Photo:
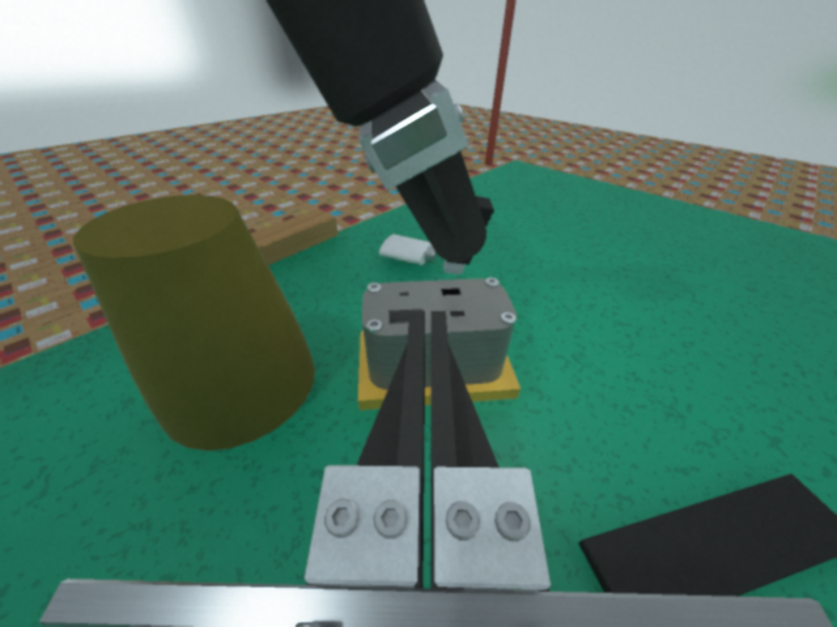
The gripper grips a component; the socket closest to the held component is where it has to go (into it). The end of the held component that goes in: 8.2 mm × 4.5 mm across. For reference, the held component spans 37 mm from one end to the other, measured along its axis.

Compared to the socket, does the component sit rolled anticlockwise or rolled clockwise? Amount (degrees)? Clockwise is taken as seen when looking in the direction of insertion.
Unclear from this view: probably between 11° clockwise and 21° anticlockwise. I'd look again from closer, or from another side.
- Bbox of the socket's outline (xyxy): [440, 287, 461, 295]
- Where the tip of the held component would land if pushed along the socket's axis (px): (450, 289)
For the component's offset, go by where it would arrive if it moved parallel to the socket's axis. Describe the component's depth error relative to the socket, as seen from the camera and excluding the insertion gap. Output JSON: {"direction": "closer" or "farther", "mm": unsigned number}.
{"direction": "farther", "mm": 1.9}
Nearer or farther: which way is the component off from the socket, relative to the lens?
Farther
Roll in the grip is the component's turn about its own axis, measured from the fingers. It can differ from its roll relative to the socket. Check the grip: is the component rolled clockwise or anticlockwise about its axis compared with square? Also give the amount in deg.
Unclear from this view: somewhere between 9° clockwise and 23° anticlockwise. A closer look or another angle would help.
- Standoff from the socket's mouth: 11.3 mm
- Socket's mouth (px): (451, 291)
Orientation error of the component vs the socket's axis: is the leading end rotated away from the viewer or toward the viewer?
Away
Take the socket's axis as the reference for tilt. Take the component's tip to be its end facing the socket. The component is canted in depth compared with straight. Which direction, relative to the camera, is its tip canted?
Away from the camera
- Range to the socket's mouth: 17.1 cm
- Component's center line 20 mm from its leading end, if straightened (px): (455, 231)
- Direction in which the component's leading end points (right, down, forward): [-0.23, 0.64, 0.73]
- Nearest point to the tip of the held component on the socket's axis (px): (452, 272)
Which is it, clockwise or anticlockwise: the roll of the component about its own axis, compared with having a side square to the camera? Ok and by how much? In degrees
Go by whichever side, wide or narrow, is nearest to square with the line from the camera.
Unclear from this view: somewhere between 8° anticlockwise and 40° anticlockwise. A closer look or another angle would help.
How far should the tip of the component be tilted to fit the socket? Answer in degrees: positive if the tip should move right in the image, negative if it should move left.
+14°
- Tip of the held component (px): (452, 270)
